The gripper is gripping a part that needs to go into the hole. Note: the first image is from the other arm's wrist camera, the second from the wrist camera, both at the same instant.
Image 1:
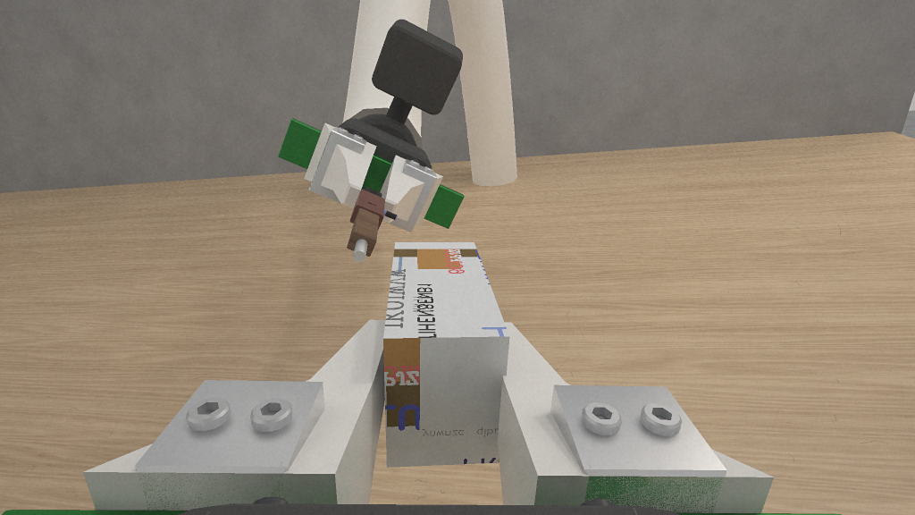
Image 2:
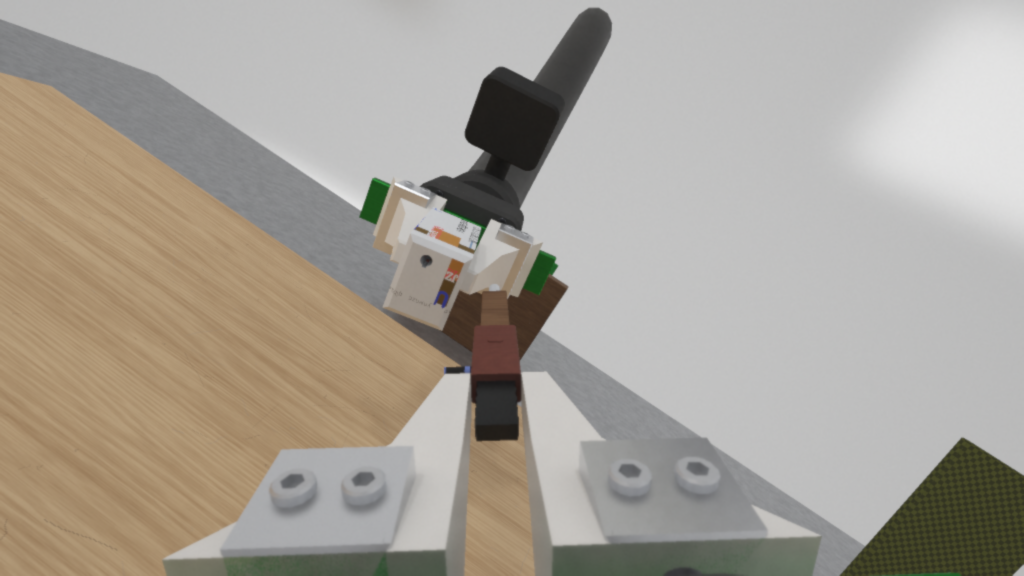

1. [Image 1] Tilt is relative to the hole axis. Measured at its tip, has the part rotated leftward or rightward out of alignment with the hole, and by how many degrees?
Rightward, 2°
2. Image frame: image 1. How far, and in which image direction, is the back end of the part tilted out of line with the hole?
2° to the left
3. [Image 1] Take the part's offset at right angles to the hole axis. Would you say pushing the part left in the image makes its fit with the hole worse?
Yes
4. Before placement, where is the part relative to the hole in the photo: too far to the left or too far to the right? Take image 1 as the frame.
It's too far to the left.
